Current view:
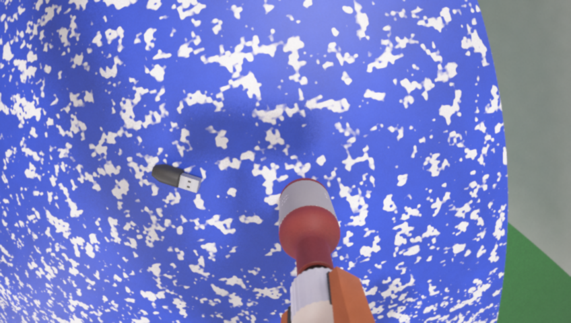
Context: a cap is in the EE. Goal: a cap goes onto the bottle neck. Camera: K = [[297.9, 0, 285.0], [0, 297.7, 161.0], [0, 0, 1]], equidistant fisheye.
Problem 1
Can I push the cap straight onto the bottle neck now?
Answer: Yes. It's lined up and straight, so guide it straight on.
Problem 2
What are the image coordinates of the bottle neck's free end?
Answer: [316, 276]
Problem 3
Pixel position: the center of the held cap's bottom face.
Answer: [317, 288]
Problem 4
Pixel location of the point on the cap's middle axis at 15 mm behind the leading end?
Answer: [322, 316]
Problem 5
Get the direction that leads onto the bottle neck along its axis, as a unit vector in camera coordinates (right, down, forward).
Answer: [-0.01, -0.31, 0.95]
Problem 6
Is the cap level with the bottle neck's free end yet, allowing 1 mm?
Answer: no
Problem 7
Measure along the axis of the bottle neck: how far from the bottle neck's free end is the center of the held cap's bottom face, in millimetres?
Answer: 7.2 mm
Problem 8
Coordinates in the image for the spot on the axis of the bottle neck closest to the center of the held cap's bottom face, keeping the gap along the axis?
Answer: [318, 288]
